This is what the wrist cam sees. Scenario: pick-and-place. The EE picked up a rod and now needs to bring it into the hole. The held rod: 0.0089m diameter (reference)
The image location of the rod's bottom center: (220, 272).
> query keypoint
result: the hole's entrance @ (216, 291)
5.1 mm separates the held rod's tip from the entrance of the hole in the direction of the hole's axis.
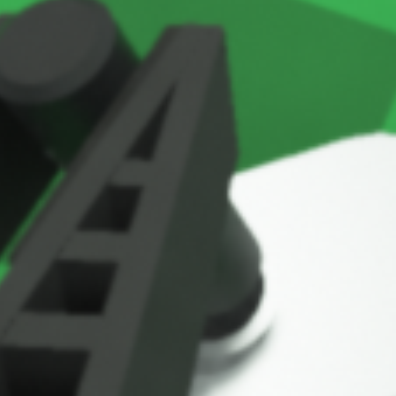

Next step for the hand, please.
Swing the rod's top 19° right and 4° away from the camera, pivoting on its bottom. Then guide it straight in.
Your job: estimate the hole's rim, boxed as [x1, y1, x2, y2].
[164, 243, 266, 341]
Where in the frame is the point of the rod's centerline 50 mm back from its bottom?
(47, 41)
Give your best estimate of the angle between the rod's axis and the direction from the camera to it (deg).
25°
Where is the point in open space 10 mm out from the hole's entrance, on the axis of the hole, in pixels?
(226, 252)
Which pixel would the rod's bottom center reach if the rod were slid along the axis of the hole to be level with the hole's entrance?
(215, 291)
